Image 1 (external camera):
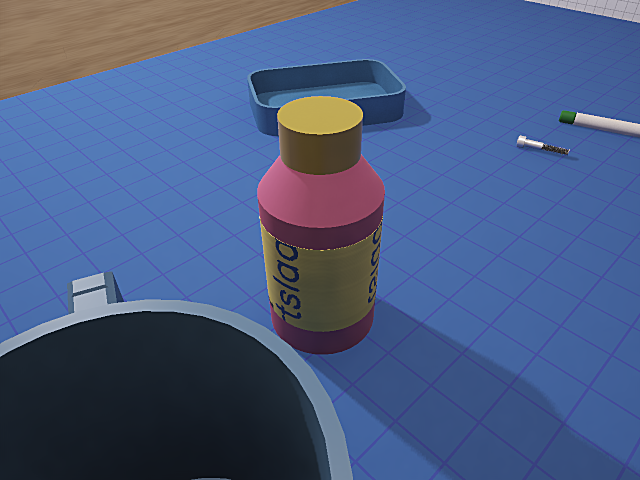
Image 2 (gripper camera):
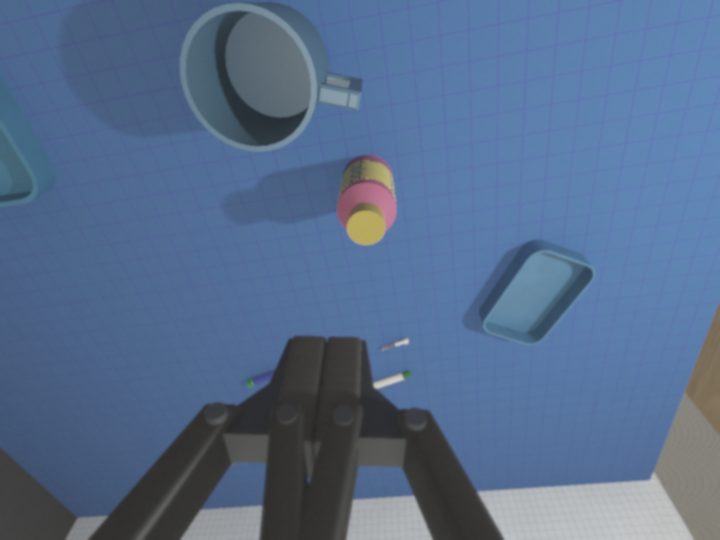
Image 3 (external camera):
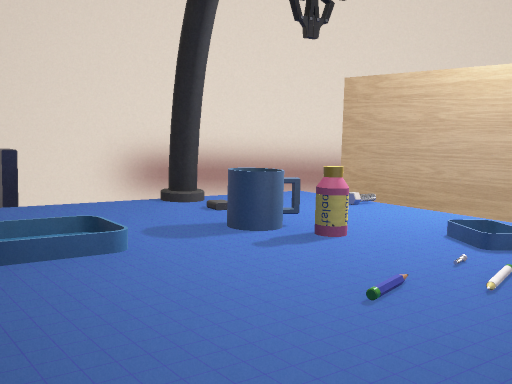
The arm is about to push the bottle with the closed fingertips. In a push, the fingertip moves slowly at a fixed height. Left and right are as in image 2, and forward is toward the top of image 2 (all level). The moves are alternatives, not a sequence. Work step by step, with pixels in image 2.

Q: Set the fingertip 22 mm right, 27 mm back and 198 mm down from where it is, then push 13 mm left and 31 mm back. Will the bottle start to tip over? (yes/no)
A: Center of mass: [366, 197]
Path: [385, 180] to [366, 219]
The push is 83 mm up, and the edge of the base is 23 mm past the center of mass.
Tipping takes table friction over about 0.3, and most tables have more.
Answer: yes

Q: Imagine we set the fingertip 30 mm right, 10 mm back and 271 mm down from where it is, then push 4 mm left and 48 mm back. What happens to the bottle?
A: Center of mass: [366, 197]
Path: [393, 129] to [387, 183]
The push is 10 mm up, and the edge of the base is 23 mm past the center of mass.
Tipping takes table friction over about 2.3, and most tables have less.
Answer: It slides along, and stays upright.
